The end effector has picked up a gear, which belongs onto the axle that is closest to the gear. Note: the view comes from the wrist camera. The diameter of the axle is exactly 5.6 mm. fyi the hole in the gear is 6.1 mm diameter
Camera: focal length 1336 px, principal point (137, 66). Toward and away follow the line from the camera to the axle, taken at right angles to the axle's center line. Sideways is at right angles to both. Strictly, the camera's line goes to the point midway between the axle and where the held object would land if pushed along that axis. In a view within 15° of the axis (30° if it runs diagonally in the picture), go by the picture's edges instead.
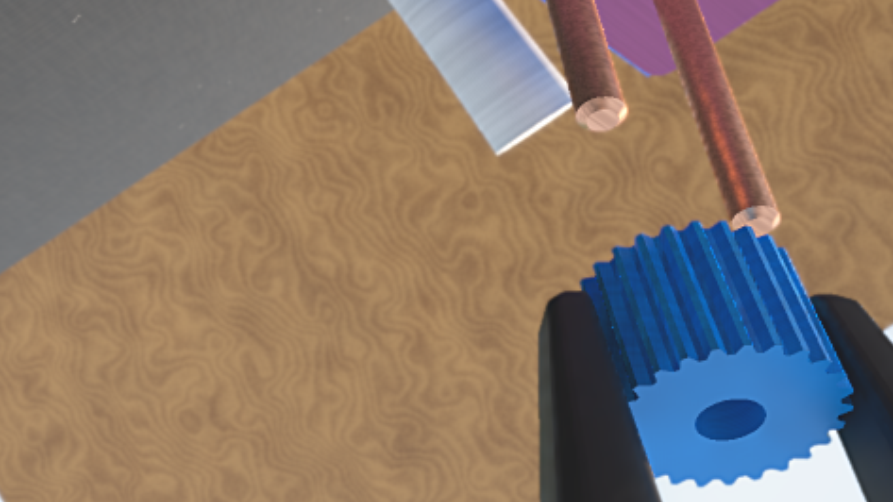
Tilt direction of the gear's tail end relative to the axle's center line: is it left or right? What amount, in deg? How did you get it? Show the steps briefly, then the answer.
Leading end at (681, 294)
10 mm back along its center line: (713, 377)
If it were straight, that would be at (707, 382)
The difference has a component of 7.1 px right
At about 11.56 px/mm, that's 7.1 / 11.56 = 0.6 mm
Its tail end leans asin(0.6 / 10) = 3° that way, so its leading end points left
=> 3° right
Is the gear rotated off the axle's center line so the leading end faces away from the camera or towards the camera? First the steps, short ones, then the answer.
If it were straight, the gear would be seen about 54° from end-on
It's seen about 52° from end-on
Its tail end leans 54 - 52 = 2° towards the camera, so its leading end points away from the camera
=> Away
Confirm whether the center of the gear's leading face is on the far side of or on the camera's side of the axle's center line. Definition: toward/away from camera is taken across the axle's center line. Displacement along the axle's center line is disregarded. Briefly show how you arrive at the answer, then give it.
Leading end at (681, 294), axle at (603, 120)
Gap along the axis ≈ 26.3 mm
Pushed straight on, it lands at (625, 106)
Its miss has a component of 8.9 px towards the camera
Scale that way ≈ 6.12 px/mm
Offset = 8.9 / 6.12 = 1.5 mm
=> Camera's side
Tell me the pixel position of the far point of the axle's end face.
(606, 130)
